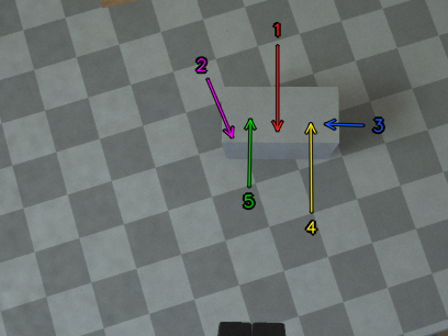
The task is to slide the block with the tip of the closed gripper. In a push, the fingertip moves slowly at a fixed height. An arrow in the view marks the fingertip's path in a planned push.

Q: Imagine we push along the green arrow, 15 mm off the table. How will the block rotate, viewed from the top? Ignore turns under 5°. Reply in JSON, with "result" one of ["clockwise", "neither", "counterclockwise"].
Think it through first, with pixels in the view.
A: The push goes from (249, 186) to (250, 119).
In the view, it goes mostly up.
The center of mass is at (278, 125).
The push's line passes left of the center of mass.
Pushing up, left of the center of mass, turns it clockwise.
Answer: {"result": "clockwise"}
